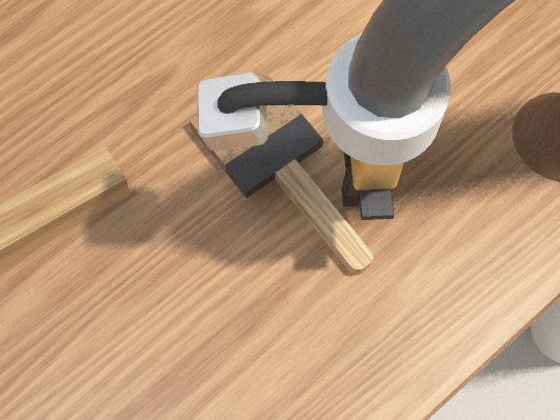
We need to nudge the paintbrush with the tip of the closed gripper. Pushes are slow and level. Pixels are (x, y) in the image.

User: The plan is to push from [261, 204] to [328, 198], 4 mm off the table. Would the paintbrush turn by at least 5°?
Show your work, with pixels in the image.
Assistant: In the image, it goes mostly right.
The center of mass is at [276, 159].
The push's line passes below the center of mass.
Pushing right, below the center of mass, turns it counterclockwise.
Answer: Yes.
